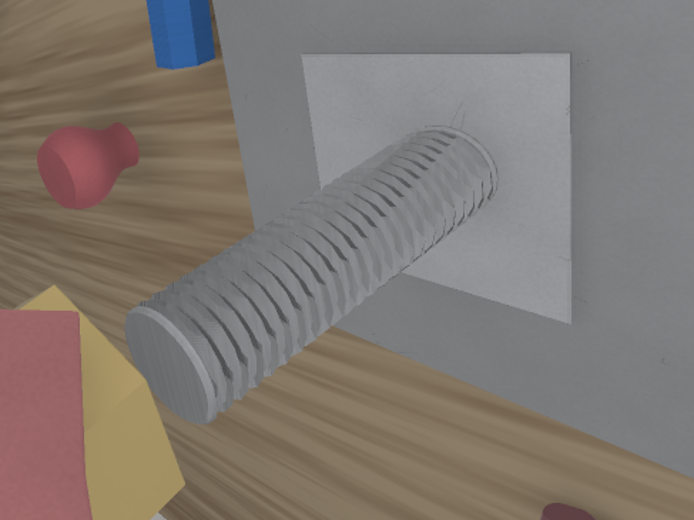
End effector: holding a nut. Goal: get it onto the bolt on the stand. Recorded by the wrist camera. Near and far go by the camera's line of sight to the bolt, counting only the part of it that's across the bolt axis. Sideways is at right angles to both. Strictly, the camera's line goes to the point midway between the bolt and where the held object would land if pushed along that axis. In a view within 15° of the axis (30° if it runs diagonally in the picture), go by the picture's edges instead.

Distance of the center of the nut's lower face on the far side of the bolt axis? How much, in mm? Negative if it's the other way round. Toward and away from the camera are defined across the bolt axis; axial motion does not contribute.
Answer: 6
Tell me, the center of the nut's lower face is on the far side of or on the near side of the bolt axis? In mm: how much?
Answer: far side, 6 mm
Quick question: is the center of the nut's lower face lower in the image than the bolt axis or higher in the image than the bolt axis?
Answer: higher
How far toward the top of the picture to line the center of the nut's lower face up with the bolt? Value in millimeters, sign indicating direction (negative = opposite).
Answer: -4
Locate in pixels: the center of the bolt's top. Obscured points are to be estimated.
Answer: (163, 367)
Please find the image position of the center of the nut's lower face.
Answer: (95, 382)
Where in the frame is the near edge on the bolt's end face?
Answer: (186, 352)
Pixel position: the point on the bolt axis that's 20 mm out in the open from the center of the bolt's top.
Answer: (74, 429)
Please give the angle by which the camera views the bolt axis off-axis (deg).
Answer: 66°
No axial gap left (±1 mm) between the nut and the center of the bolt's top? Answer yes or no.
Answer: no
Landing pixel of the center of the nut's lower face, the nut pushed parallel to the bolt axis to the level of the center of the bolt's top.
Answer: (139, 352)
